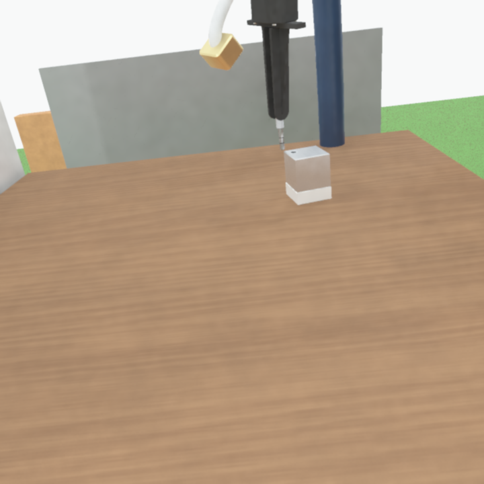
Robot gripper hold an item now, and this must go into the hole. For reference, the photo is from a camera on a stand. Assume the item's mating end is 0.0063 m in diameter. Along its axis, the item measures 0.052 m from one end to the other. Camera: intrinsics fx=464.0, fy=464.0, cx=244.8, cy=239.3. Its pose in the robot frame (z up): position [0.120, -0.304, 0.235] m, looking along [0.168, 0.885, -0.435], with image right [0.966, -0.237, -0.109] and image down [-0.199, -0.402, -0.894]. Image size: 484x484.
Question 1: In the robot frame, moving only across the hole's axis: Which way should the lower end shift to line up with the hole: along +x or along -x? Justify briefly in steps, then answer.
Move right ≈ 14.4 mm, along [0.95, -0.30, 0.00]
Move to the far side ≈ -13.2 mm, along [0.30, 0.95, 0.00]
x: 14.4 × 0.95 + -13.2 × 0.3 = 9.7 mm
Answer: +x
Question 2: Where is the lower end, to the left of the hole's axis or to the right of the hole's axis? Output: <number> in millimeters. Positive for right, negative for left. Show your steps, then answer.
Lower end at (282, 149), hole at (293, 152)
Gap along the axis ≈ 1.0 mm
Pushed straight in, it lands at (282, 150)
Its miss has a component of 10.7 px left
Scale that way ≈ 0.75 px/mm
Offset = 10.7 / 0.75 = 14.3 mm
Answer: -14.3
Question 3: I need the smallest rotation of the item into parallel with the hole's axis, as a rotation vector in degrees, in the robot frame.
[2, 1, 0]
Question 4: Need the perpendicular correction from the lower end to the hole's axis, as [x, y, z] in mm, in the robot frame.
[9.8, -16.9, 0.0]
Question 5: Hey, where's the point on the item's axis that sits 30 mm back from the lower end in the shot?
(280, 127)
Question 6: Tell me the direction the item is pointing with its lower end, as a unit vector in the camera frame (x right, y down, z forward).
[0.13, 0.91, 0.40]
